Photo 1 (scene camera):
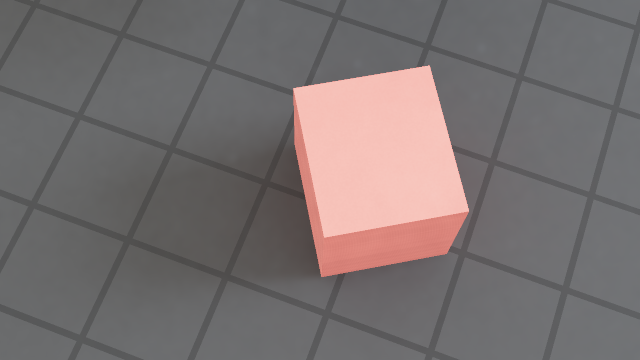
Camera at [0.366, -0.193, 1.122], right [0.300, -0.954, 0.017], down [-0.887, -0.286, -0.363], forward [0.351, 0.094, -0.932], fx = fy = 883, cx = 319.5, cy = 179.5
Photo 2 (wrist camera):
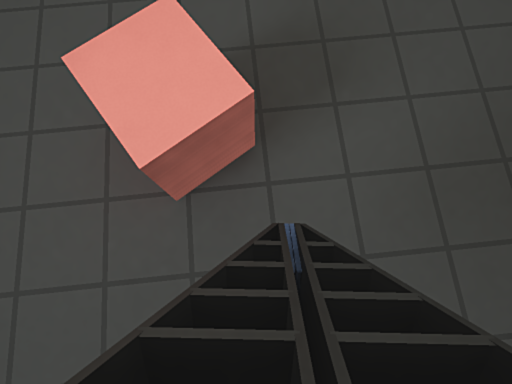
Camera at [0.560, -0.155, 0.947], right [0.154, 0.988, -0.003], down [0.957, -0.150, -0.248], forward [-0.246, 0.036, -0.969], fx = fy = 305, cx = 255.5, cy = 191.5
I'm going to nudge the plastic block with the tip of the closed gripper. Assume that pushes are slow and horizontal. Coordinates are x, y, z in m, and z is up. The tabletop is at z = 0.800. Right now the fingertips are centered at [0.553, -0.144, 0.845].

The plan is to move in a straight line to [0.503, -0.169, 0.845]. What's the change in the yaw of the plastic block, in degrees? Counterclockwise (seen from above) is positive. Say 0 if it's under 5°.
0
